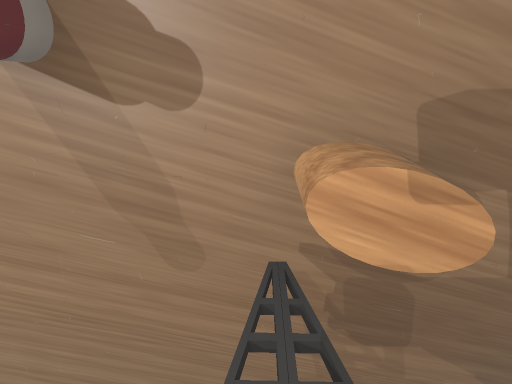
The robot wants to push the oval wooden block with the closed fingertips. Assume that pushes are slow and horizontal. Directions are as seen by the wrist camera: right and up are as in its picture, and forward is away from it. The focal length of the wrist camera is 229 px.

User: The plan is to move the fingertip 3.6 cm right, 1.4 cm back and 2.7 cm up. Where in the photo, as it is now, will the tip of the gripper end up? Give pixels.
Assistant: (351, 222)

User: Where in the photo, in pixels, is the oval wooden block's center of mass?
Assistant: (381, 204)

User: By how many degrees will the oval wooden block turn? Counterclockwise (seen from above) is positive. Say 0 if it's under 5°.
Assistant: -8

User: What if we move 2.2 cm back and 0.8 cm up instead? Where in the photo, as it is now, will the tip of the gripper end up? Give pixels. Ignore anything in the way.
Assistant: (281, 264)

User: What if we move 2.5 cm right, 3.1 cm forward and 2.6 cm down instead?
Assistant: (309, 289)

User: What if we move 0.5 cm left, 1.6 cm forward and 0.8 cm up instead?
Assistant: (266, 245)

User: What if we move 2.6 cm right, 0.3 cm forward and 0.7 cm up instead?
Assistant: (321, 252)

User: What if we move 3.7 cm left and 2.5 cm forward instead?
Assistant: (219, 254)

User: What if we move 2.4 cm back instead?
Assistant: (282, 283)

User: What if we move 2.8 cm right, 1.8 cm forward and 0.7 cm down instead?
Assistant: (317, 267)

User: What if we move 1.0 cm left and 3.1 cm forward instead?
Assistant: (259, 252)
